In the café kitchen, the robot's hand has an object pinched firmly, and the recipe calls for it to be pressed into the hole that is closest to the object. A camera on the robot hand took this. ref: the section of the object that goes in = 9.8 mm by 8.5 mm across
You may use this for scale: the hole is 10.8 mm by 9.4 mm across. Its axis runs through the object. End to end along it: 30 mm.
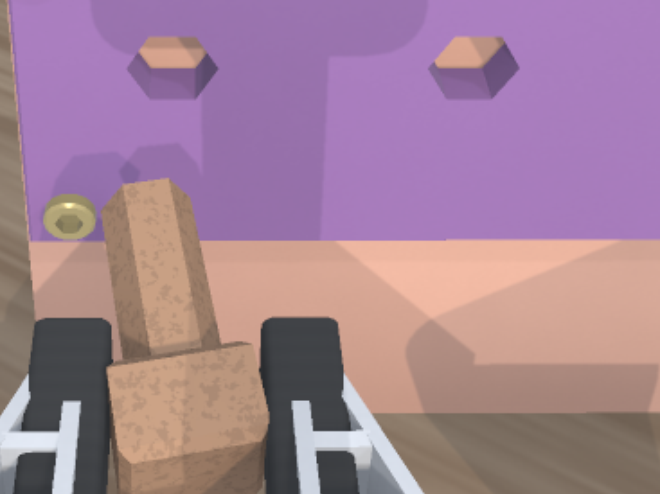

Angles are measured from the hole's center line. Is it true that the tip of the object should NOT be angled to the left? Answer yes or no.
yes
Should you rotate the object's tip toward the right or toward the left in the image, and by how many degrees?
Toward the right, 10.4°
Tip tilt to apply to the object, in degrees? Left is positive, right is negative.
-10.4°
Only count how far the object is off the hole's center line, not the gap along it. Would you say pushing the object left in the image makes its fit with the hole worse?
Yes
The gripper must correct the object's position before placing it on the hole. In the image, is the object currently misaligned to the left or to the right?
To the left
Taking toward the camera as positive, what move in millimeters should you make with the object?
5.7 mm
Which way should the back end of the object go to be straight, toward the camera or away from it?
Toward the camera, by 11.4°.
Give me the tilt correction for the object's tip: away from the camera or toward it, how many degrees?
Away from the camera, 11.4°
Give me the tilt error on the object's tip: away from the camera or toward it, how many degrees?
Toward the camera, 11.4°
